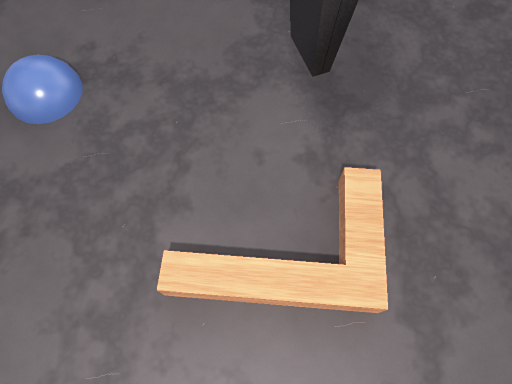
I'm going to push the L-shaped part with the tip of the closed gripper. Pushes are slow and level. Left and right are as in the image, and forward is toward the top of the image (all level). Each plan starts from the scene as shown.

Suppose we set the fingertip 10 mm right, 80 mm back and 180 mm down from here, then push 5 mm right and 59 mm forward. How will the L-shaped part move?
It slides along with almost no turn.

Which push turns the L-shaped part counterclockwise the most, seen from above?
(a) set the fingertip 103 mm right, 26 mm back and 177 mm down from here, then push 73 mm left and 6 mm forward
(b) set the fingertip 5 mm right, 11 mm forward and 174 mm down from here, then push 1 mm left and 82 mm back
(b)

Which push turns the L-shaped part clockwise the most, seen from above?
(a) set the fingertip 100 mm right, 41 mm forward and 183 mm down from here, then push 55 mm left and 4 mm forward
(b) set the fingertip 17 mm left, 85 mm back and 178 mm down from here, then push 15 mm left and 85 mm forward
(b)

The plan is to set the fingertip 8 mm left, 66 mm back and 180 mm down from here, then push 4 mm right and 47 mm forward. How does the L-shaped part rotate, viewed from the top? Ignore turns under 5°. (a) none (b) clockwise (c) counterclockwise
b

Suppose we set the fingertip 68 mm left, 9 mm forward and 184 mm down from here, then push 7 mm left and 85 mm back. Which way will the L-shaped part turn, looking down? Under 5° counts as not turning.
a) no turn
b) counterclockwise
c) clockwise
b

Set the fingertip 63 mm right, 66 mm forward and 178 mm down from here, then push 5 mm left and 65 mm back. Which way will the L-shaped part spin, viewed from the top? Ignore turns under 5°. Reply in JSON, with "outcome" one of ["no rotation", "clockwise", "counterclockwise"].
{"outcome": "clockwise"}

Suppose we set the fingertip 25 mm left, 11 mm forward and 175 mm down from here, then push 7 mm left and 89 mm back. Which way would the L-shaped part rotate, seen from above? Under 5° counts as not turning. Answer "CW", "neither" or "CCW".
CCW

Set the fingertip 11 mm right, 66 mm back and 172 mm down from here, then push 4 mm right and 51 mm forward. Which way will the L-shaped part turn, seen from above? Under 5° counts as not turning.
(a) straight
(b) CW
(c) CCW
a
